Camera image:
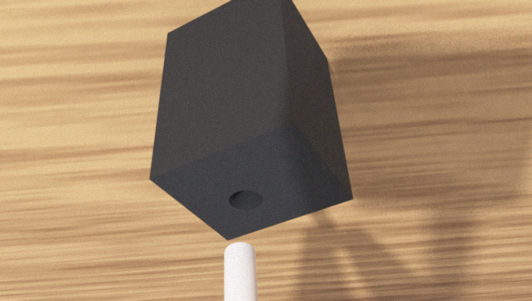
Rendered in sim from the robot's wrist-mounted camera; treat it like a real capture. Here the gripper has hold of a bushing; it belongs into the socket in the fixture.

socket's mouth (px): (245, 200)
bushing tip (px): (239, 252)
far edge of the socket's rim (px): (246, 209)
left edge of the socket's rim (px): (228, 200)
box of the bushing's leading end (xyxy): [224, 242, 255, 262]
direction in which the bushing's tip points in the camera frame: [-0.07, -0.62, 0.78]
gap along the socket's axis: 10 mm
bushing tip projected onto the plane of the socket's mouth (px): (239, 208)
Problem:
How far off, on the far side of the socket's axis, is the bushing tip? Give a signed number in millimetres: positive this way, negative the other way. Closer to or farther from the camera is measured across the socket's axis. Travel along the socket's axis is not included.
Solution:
3
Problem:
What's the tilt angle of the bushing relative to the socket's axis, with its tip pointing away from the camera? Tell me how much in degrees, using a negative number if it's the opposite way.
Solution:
12
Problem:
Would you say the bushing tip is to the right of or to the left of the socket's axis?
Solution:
left
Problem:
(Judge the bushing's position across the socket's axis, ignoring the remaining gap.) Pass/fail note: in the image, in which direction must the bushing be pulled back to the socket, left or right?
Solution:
Right
